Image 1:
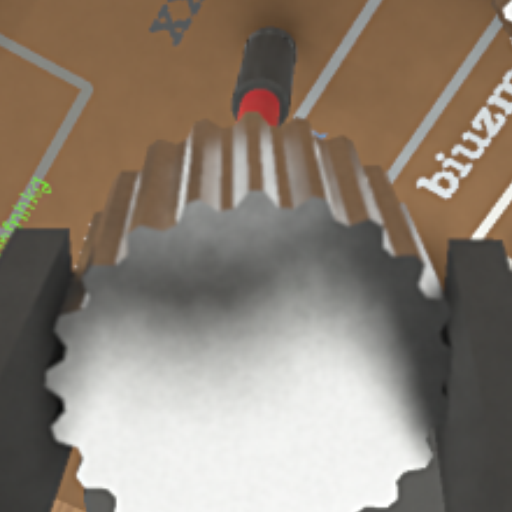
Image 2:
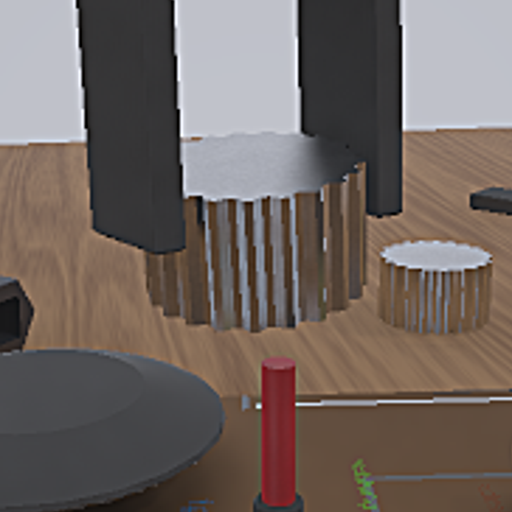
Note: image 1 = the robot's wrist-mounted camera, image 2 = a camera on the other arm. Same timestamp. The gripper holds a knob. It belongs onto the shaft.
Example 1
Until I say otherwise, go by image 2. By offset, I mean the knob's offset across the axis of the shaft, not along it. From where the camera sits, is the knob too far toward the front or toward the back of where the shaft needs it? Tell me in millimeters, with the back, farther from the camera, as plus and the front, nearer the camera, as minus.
+1.8 mm
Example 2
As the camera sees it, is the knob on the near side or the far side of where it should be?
the far side
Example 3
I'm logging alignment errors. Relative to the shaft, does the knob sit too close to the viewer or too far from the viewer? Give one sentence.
It sits too far from the viewer.
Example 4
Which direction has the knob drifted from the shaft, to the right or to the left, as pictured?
It has drifted to the left.
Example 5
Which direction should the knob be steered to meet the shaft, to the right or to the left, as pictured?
It should be steered to the right.
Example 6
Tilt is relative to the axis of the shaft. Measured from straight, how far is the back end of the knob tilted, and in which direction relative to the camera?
7°, toward the camera
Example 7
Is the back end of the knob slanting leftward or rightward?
It slants leftward.
